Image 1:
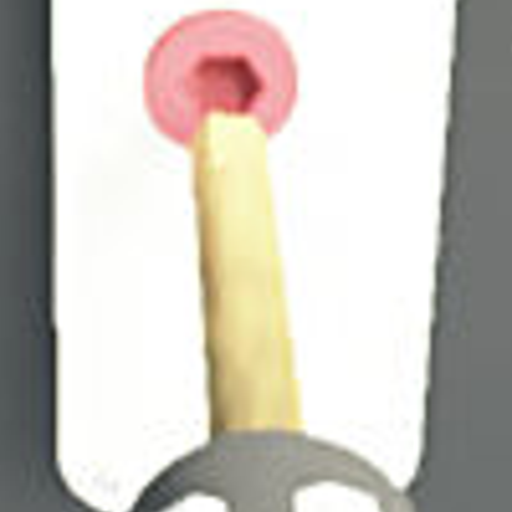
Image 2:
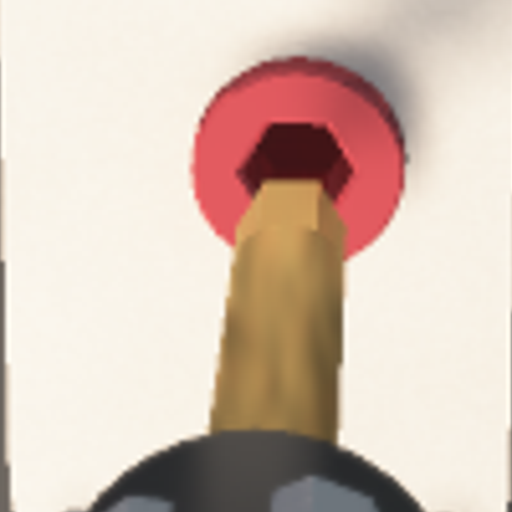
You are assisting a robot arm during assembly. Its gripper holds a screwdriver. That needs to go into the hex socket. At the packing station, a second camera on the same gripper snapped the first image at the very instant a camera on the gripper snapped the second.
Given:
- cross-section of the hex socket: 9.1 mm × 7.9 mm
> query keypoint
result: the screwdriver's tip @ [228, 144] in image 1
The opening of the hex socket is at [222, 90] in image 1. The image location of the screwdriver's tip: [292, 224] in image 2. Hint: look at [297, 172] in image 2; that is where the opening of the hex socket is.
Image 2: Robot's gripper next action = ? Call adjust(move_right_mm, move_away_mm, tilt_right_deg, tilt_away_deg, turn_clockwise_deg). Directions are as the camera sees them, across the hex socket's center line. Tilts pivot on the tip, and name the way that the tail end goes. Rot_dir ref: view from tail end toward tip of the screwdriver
adjust(0.0, 0.0, 0, 0, 0)
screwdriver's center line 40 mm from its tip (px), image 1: [253, 401]
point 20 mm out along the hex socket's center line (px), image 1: [233, 194]
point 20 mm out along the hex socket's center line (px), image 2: [287, 273]
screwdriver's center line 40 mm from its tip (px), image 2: [270, 472]
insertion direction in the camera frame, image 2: [0.02, -0.24, 0.97]
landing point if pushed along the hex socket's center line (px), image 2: [297, 172]
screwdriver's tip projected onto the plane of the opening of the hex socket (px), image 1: [222, 90]
